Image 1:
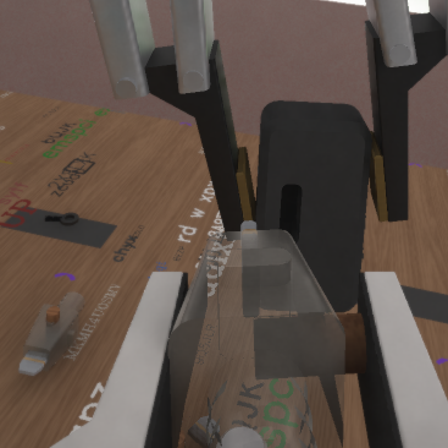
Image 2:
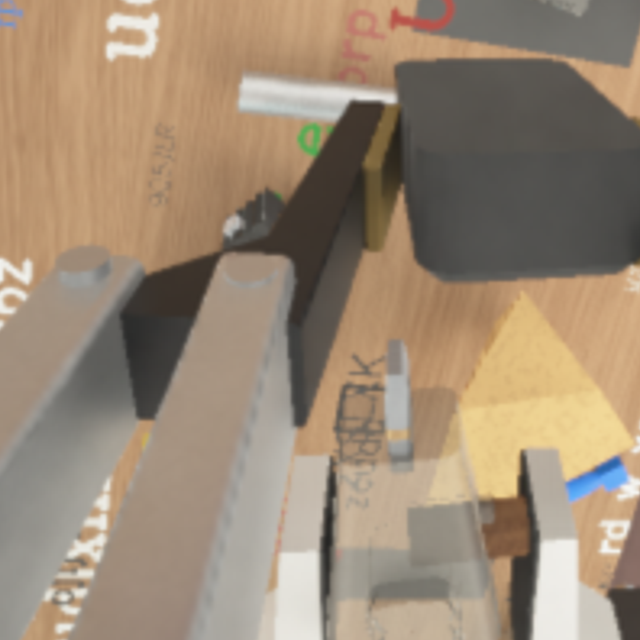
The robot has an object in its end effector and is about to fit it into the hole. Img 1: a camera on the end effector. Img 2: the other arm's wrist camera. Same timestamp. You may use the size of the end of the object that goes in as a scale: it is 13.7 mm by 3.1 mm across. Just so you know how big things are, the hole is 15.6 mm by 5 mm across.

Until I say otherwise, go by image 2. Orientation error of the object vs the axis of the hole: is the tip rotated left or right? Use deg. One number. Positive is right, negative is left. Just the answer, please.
-3

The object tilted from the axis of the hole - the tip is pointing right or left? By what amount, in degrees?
left, 3°

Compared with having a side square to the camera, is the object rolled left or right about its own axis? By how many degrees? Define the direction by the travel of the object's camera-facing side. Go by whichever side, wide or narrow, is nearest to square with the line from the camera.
left, 3°

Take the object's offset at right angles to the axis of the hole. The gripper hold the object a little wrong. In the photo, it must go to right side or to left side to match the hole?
Right side

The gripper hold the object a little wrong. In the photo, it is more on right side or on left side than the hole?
Left side

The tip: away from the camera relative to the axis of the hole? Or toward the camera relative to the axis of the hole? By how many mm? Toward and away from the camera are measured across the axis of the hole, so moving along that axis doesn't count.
toward, 4.5 mm

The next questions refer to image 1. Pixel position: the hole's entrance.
(290, 214)

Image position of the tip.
(248, 242)

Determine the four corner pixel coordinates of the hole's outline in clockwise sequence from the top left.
(282, 183), (302, 184), (298, 244), (278, 243)

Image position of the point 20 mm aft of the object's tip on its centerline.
(252, 307)

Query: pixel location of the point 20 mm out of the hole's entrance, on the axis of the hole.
(295, 263)

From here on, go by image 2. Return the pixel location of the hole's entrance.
(466, 214)

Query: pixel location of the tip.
(395, 356)

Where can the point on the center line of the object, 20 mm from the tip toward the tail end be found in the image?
(404, 481)

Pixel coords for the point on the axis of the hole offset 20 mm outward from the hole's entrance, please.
(464, 346)

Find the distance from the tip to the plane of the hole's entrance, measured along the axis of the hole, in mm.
18.8 mm

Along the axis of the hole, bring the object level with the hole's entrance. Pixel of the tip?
(393, 227)

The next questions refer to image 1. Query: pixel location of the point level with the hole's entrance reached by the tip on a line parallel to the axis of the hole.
(250, 198)
